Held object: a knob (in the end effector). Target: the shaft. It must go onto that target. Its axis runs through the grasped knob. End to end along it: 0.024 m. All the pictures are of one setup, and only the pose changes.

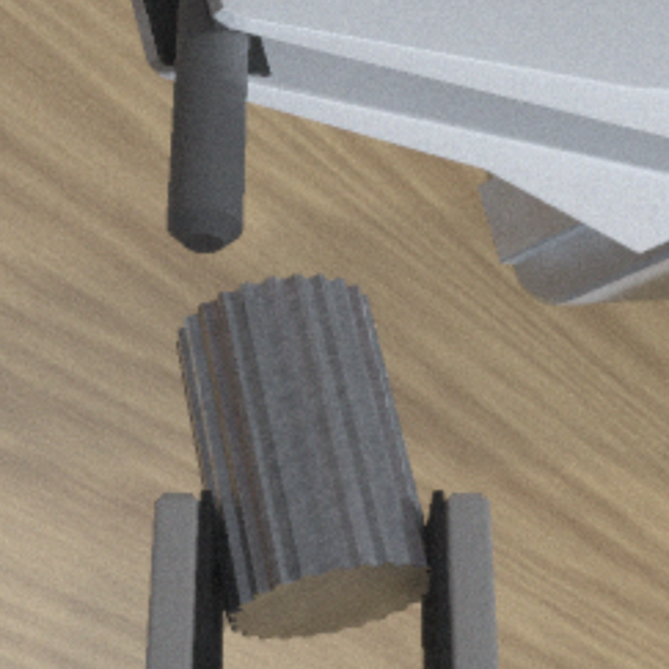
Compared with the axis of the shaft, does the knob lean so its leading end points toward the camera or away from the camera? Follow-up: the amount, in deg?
away, 2°
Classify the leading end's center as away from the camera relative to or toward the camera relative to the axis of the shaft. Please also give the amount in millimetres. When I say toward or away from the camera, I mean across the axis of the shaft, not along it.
toward, 4.2 mm
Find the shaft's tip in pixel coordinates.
(204, 244)
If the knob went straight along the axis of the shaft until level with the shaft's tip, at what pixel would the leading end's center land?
(275, 221)

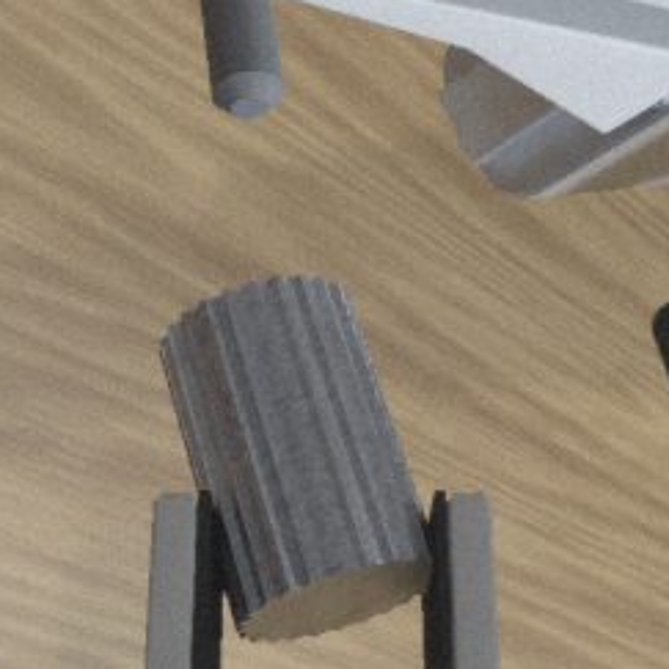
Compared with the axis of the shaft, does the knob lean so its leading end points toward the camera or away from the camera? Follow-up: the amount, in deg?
toward, 1°
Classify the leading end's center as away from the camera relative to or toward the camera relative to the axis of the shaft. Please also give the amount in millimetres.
toward, 4.2 mm
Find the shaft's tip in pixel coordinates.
(250, 108)
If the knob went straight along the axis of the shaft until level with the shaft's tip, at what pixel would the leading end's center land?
(224, 84)

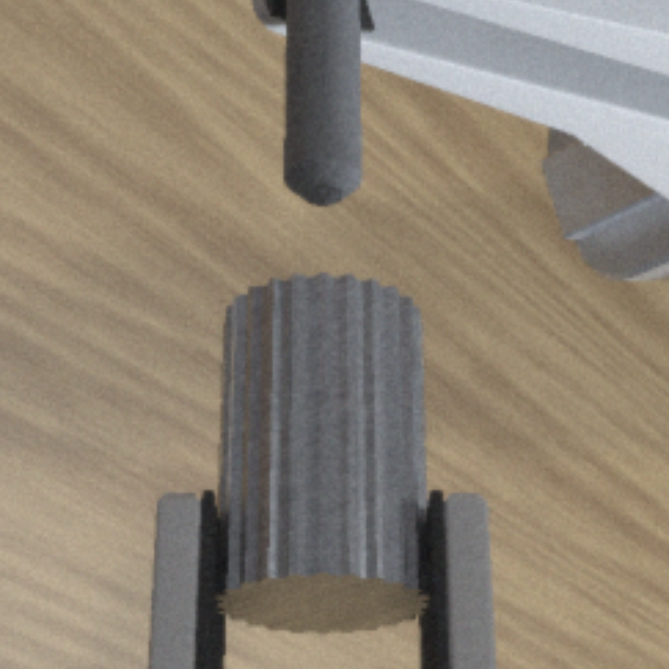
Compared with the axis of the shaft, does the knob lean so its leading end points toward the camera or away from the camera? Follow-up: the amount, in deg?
0°
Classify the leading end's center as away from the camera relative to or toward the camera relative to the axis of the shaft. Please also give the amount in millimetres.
0.0 mm
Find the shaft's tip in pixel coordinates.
(322, 195)
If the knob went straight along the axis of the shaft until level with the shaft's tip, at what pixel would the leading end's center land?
(322, 195)

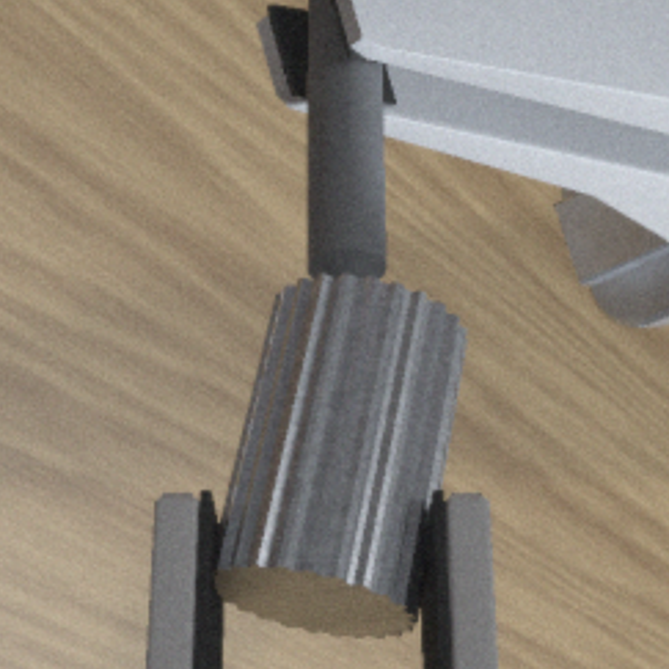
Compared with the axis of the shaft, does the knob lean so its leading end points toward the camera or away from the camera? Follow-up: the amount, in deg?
0°
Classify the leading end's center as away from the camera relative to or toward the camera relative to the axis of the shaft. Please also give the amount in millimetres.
toward, 0.5 mm
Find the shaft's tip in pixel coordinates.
(346, 285)
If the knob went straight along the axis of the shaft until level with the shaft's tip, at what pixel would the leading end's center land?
(369, 282)

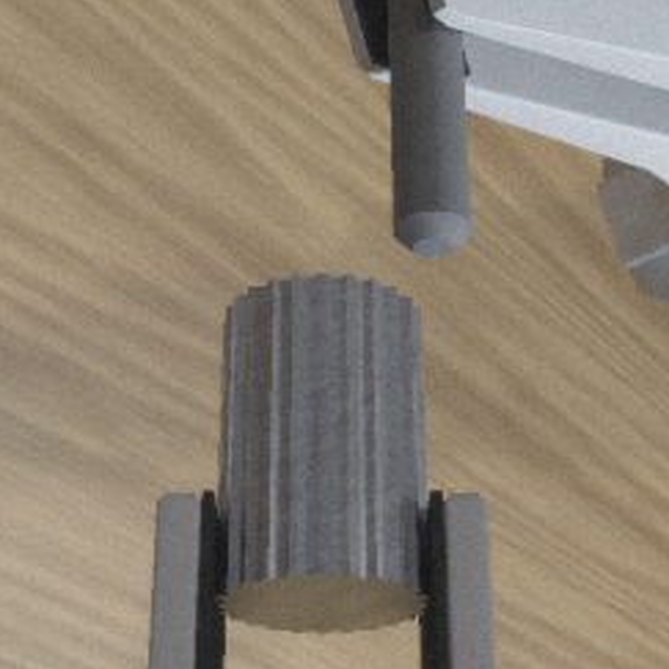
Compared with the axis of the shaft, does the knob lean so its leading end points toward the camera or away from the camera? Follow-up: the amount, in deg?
0°
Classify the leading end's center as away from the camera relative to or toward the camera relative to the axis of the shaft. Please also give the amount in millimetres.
toward, 1.8 mm
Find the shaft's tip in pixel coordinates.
(433, 248)
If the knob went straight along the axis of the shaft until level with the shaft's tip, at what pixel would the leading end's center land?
(322, 239)

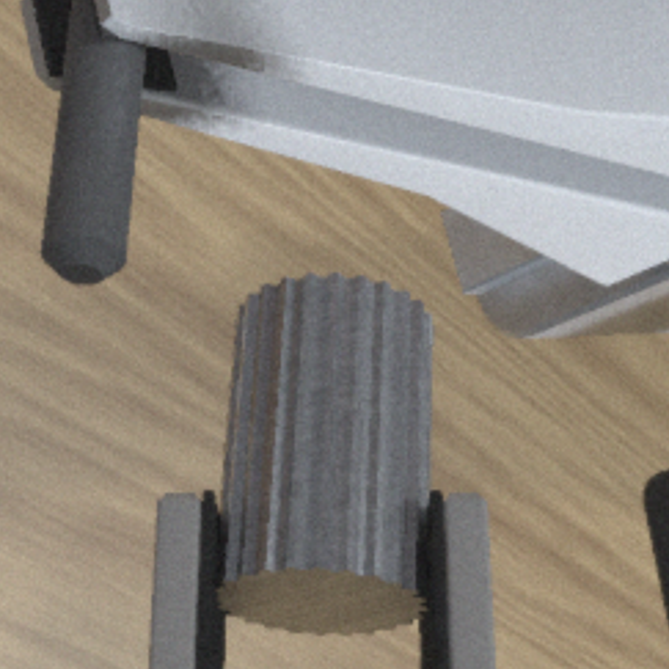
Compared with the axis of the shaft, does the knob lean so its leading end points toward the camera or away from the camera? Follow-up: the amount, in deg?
away, 1°
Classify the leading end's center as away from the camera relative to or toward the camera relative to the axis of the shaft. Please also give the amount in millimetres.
away, 4.1 mm
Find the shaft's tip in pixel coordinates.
(81, 274)
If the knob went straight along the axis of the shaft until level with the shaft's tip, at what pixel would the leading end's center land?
(334, 315)

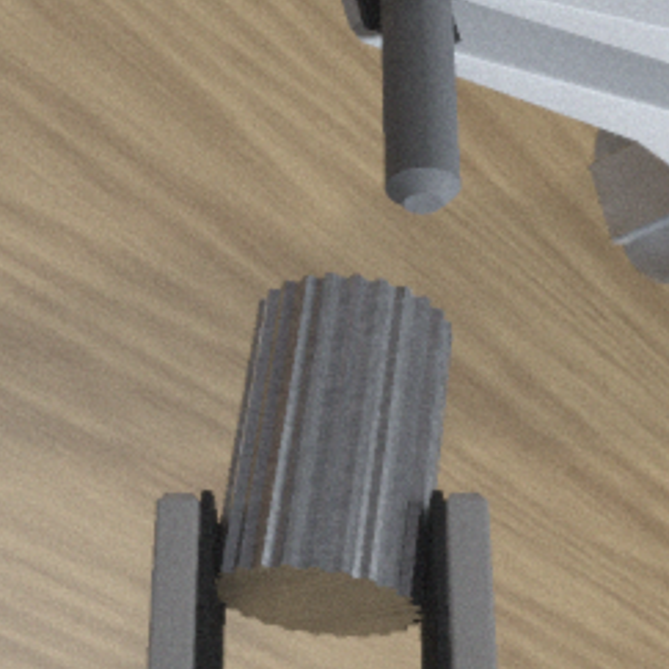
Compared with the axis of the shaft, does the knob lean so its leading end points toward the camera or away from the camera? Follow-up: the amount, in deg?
away, 2°
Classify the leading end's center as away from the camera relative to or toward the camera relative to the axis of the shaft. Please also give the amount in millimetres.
toward, 3.2 mm
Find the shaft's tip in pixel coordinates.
(423, 203)
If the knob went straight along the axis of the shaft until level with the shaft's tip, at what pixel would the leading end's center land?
(353, 186)

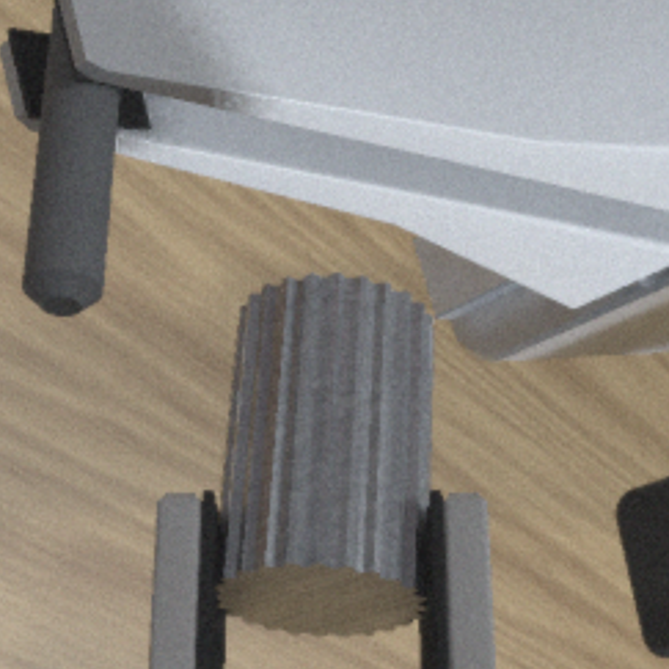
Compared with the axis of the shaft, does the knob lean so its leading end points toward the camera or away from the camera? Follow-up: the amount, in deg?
away, 1°
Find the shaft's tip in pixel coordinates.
(61, 306)
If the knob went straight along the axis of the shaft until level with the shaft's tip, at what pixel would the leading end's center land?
(335, 307)
